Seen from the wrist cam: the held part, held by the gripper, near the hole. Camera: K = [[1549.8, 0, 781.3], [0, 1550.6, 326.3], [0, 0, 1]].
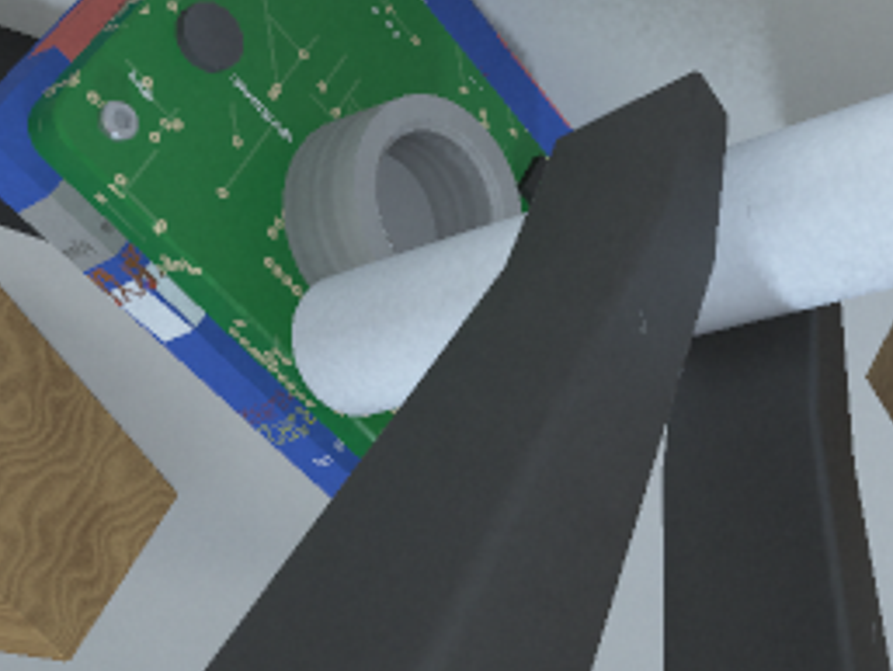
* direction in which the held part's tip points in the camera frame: [-0.80, 0.19, 0.57]
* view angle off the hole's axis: 46°

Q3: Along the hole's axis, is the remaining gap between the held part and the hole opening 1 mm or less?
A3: yes
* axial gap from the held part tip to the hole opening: 0.5 mm
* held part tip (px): [352, 345]

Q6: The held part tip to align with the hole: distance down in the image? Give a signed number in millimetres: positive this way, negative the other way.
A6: -12.0

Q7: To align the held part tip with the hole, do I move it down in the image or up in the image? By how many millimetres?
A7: up, 12.0 mm
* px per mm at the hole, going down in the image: 9.1
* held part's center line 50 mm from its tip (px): [735, 236]

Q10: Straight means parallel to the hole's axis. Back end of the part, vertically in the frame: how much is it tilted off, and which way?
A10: 2°, up

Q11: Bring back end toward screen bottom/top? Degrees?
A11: Toward screen bottom, 2°

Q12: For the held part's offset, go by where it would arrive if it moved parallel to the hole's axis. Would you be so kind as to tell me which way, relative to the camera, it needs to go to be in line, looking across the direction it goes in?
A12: Away from the camera

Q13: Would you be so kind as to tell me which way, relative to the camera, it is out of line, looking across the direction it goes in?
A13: Toward the camera
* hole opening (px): [443, 204]

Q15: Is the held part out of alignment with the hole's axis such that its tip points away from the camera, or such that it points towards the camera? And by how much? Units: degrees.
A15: away, 1°
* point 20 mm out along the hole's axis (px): [577, 165]
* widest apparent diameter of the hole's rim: 156 px
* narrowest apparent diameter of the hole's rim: 110 px
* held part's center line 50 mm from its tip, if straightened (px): [748, 254]
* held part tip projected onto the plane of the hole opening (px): [349, 345]
